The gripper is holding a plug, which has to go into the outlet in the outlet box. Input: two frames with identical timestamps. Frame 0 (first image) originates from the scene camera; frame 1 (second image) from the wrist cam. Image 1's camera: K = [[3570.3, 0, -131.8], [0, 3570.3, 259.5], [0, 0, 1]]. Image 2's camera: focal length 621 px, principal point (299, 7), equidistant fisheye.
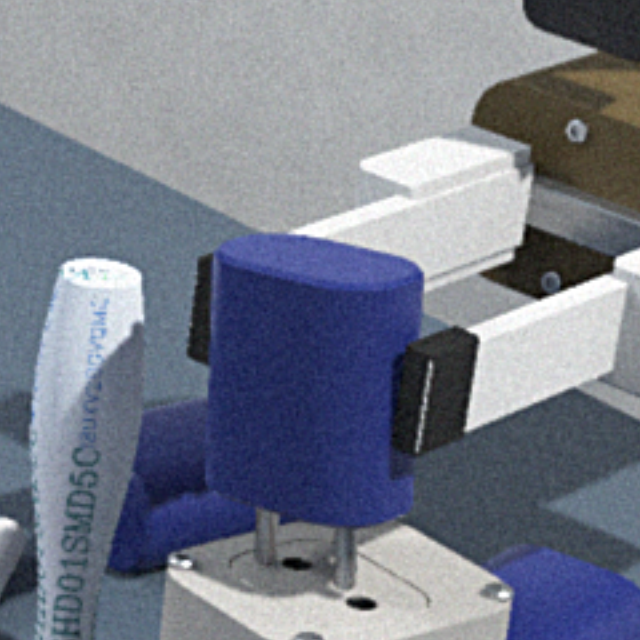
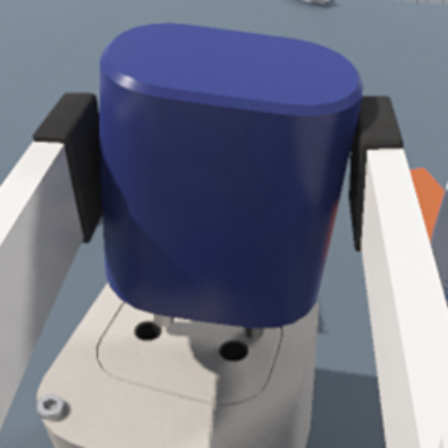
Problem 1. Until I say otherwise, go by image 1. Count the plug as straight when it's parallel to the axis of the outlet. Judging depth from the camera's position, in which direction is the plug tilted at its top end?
Away from the camera's position
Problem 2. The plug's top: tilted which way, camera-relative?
Away from the camera.
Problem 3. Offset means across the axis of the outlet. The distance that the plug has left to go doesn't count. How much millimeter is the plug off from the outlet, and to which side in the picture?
4.8 mm to the left
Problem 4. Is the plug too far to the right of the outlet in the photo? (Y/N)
N
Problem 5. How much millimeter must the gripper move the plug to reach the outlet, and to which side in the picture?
4.8 mm to the right
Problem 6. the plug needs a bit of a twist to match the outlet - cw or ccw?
cw
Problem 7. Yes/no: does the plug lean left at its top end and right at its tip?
yes
